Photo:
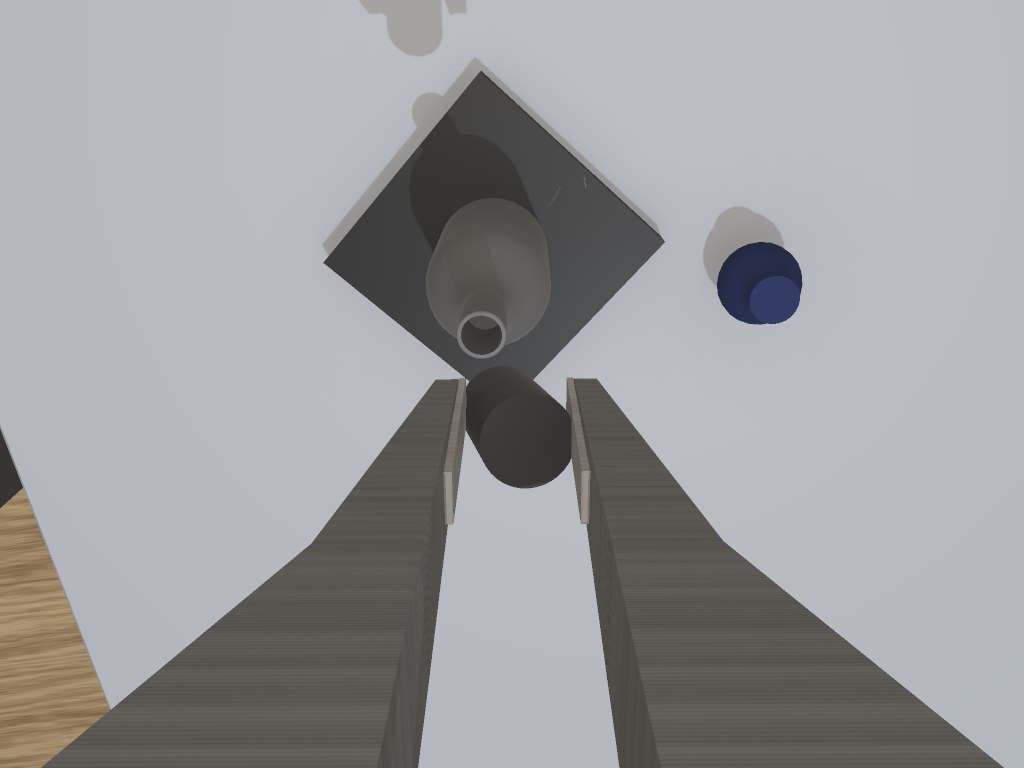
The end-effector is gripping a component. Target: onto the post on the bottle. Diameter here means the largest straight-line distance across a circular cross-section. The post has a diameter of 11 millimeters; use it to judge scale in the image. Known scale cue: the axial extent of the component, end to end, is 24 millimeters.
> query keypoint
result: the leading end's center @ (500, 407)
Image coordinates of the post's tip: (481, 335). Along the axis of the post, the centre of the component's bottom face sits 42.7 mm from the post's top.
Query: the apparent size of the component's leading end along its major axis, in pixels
84 px
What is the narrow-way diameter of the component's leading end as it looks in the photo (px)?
80 px
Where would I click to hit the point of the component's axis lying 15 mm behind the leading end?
(517, 427)
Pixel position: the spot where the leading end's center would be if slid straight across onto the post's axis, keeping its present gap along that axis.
(470, 413)
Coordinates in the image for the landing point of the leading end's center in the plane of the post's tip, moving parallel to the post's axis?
(505, 330)
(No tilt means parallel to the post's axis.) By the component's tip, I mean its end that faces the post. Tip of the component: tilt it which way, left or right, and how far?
10° to the right
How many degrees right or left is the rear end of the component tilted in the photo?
10° right.
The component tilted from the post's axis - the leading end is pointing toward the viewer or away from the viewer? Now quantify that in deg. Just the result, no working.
Away, 12°
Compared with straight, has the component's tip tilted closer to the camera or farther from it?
Farther from the camera.
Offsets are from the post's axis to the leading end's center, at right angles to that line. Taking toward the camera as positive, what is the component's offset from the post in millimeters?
1.8 mm
